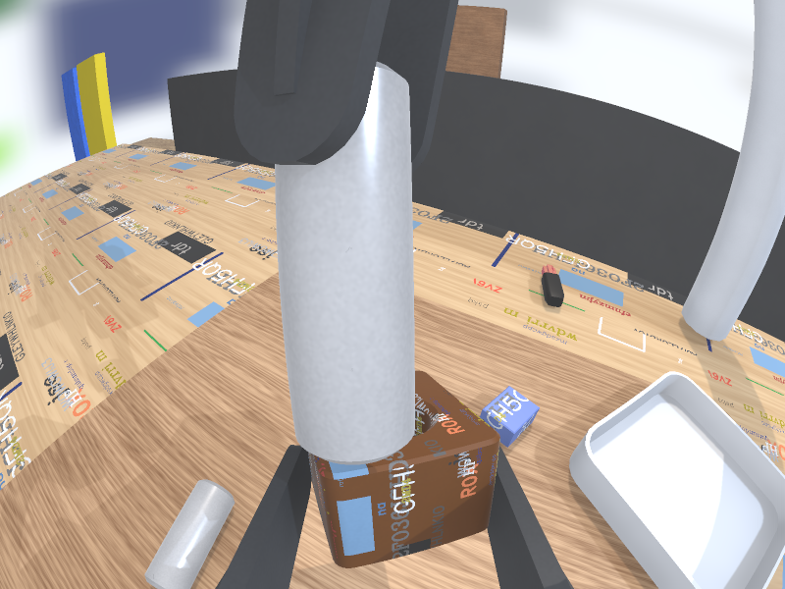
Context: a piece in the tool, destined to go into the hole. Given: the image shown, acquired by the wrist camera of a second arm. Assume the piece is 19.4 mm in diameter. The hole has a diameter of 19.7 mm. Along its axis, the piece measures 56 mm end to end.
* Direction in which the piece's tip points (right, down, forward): [0.02, 0.98, 0.18]
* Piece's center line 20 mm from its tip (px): (348, 320)
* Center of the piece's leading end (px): (355, 438)
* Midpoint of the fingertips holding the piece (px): (338, 173)
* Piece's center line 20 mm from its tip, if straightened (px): (348, 320)
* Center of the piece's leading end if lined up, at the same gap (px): (389, 373)
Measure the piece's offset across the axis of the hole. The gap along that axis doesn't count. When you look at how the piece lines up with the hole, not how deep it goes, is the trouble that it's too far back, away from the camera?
No
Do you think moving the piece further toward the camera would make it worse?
Yes
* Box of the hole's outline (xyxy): [350, 398, 431, 435]
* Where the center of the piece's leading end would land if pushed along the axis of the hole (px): (360, 489)
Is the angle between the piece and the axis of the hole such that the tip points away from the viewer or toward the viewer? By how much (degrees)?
0°
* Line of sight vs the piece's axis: 59°
